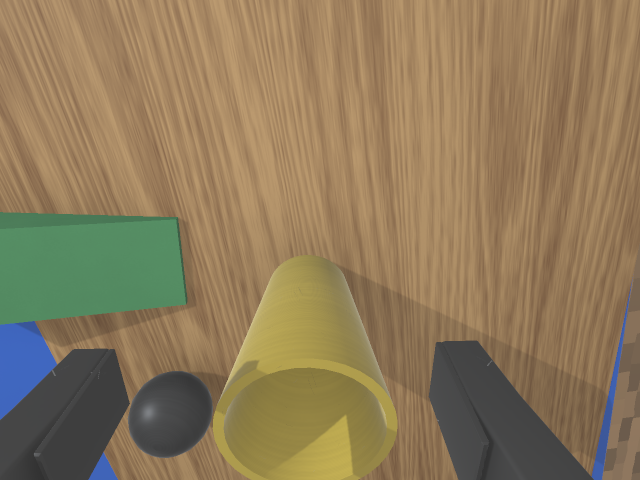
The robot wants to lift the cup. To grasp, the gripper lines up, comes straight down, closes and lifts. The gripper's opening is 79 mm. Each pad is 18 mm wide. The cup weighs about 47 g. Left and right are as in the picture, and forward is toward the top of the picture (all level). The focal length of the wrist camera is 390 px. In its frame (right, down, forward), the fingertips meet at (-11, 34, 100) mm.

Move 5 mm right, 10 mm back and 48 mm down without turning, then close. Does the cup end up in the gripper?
No.

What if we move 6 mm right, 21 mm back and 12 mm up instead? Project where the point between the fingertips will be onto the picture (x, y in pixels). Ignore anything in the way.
(303, 470)

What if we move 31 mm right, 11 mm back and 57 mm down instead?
(368, 293)

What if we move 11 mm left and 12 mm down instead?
(244, 343)

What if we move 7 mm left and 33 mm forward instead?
(241, 257)

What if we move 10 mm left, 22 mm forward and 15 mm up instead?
(214, 344)

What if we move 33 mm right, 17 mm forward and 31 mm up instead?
(455, 426)

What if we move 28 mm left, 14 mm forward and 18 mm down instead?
(183, 291)
